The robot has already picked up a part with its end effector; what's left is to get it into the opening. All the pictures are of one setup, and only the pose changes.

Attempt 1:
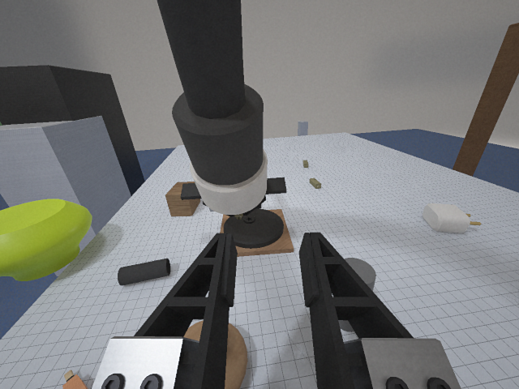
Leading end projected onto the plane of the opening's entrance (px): [239, 219]

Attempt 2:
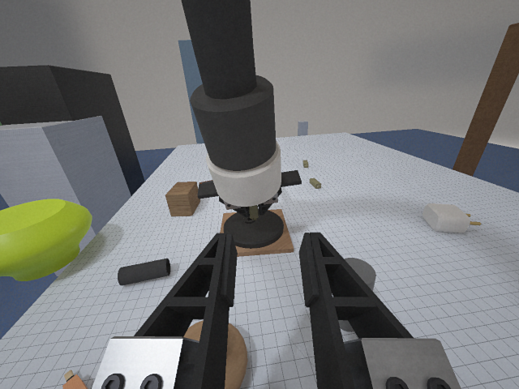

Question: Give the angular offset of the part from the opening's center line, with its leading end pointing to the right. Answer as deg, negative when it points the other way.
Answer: 1
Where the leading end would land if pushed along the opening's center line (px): [254, 219]

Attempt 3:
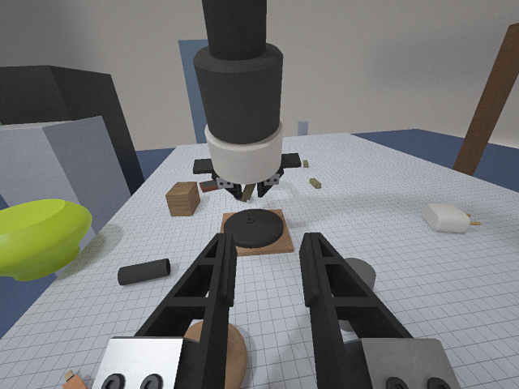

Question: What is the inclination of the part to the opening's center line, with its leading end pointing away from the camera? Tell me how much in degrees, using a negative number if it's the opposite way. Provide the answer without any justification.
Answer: -12

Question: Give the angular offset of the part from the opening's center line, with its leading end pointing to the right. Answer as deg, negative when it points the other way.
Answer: -26
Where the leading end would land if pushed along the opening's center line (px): [245, 219]

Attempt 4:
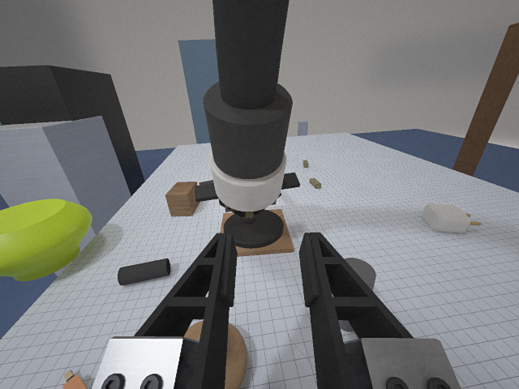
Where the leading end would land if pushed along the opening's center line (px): [249, 219]

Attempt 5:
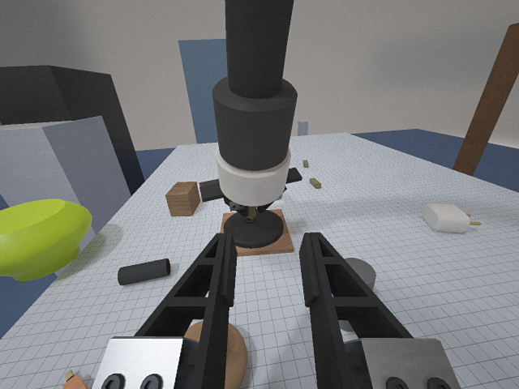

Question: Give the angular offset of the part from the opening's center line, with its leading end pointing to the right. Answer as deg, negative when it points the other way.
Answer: -7
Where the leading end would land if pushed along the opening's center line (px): [251, 219]

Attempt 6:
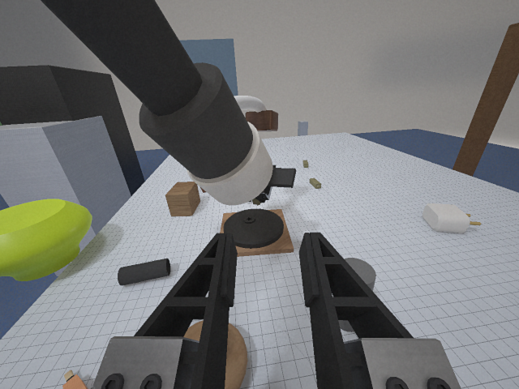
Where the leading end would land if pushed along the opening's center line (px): [259, 217]

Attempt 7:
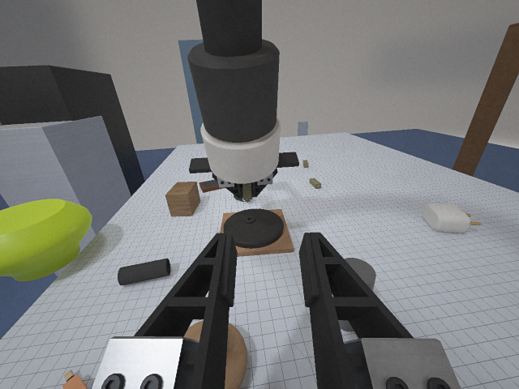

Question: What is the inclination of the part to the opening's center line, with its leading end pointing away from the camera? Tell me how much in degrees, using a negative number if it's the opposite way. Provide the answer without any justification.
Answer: 0

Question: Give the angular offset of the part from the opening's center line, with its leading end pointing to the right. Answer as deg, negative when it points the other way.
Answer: 0
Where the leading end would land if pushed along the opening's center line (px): [249, 218]

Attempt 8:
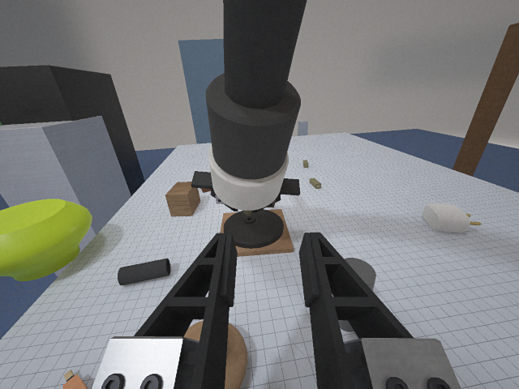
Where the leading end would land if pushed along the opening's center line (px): [249, 220]
